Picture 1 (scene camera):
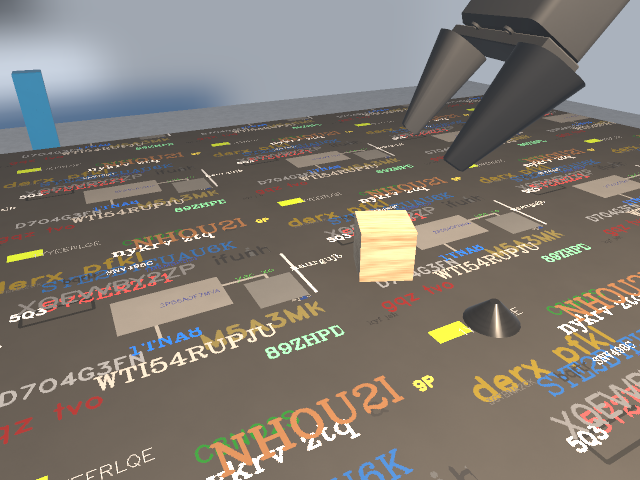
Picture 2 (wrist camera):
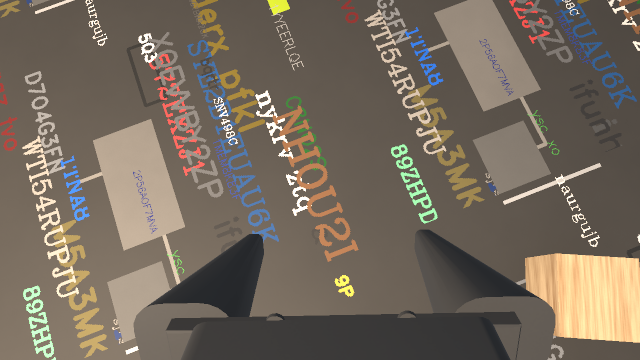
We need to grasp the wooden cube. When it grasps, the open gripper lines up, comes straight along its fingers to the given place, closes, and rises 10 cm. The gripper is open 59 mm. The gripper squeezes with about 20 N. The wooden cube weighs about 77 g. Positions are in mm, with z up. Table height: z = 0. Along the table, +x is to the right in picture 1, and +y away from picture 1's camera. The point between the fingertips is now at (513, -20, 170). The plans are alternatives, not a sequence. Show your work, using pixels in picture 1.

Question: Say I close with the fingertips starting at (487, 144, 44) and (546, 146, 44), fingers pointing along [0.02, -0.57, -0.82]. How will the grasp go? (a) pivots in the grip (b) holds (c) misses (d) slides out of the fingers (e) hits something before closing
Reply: Open fingertips: (351, 227) and (413, 226)
Their height above the table: 44 mm
Way in: clear.
The fingers overlap it by 12 mm from their tips.
Width at the pads: 49 mm
Once gripped, the pads press on it head-on.
Weight: about 77 g
Center of mass: (383, 245)
The pads can hold that.
Answer: b

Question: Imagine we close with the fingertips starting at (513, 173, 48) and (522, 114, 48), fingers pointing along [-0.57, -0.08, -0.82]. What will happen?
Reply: Open fingertips: (376, 211) and (392, 237)
Their height above the table: 48 mm
Way in: clear.
The fingers overlap it by 7 mm from their tips.
Width at the pads: 50 mm
Once gripped, the pads press on it about 5° from head-on.
Weight: about 77 g
Center of mass: (383, 245)
The pads can hold that.
Answer: It's held firmly, and lifts cleanly.

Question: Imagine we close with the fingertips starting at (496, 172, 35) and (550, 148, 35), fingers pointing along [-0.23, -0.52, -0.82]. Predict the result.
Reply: Open fingertips: (359, 223) and (417, 233)
Their height above the table: 35 mm
Way in: clear.
The fingers overlap it by 22 mm from their tips.
They meet a corner or a slope.
That's too steep for friction to hold.
Answer: It slips out as the fingers close.

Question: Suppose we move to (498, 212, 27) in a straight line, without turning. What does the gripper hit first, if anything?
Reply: Path of the gripper's tip: (427, 145) to (358, 214)
Height above the table: 170 mm to 27 mm
After 223 mm, a finger hits the wooden cube at (377, 223).
Answer: The wooden cube

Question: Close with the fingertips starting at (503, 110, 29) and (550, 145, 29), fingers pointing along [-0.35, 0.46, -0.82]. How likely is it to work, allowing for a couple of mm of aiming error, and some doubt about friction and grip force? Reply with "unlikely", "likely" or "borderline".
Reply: Open fingertips: (370, 258) and (416, 240)
Their height above the table: 29 mm
Way in: clear.
The fingers overlap it by 27 mm from their tips.
They meet a corner or a slope.
That's too steep for friction to hold.
Answer: unlikely

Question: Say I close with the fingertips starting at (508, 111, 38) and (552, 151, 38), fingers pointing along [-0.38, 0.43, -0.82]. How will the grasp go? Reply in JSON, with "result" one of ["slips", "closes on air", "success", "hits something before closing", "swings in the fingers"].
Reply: Open fingertips: (377, 249) and (418, 229)
Their height above the table: 38 mm
Way in: clear.
The fingers overlap it by 19 mm from their tips.
They meet a corner or a slope.
That's too steep for friction to hold.
Answer: {"result": "slips"}

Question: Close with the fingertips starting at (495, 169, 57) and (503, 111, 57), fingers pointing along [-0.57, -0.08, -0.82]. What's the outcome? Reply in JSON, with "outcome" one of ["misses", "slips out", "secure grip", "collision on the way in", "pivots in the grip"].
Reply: Open fingertips: (358, 203) and (372, 230)
Their height above the table: 57 mm
Way in: clear.
Between the pads: nothing. They close 4 mm short of it.
Answer: {"outcome": "misses"}

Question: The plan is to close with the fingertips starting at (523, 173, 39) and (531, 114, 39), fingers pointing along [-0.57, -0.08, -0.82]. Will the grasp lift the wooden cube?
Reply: Open fingertips: (386, 219) and (403, 246)
Their height above the table: 39 mm
Way in: clear.
The fingers overlap it by 18 mm from their tips.
Width at the pads: 51 mm
Once gripped, the pads press on it about 5° from head-on.
Weight: about 77 g
Center of mass: (383, 245)
The pads can hold that.
Answer: Yes
